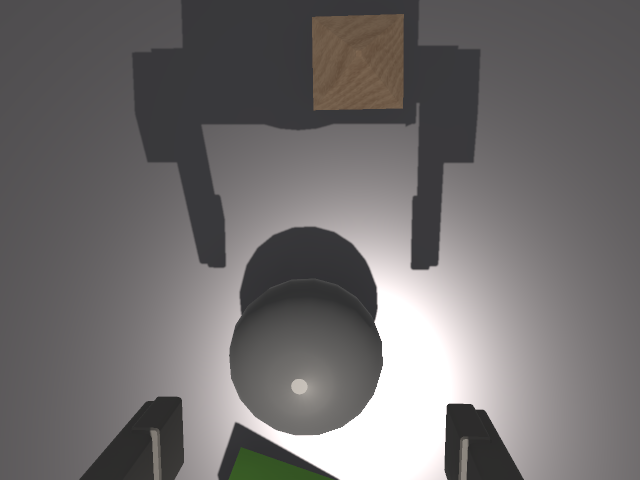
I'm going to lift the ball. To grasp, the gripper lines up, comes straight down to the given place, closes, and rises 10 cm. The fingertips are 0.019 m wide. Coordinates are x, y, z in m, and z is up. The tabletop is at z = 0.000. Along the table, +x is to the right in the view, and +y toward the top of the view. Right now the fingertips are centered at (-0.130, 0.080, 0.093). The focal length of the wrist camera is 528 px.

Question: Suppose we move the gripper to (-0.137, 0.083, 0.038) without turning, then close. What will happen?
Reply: It's held firmly, and lifts cleanly.

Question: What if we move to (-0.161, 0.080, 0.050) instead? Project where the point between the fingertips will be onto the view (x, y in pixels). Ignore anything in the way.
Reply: (239, 376)

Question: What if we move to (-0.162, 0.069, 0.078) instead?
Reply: (220, 442)
